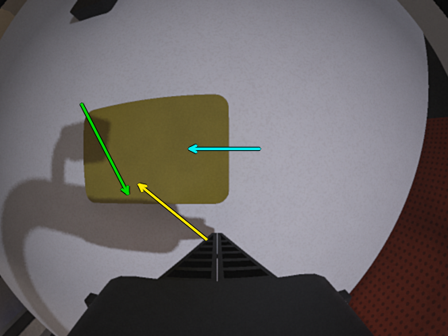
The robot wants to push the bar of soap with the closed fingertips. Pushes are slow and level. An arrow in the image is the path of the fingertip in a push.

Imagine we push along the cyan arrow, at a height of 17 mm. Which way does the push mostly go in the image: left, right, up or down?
left

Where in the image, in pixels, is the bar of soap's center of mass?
[152, 151]

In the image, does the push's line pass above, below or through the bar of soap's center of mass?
Through it

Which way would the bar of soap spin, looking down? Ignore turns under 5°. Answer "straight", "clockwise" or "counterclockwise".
straight
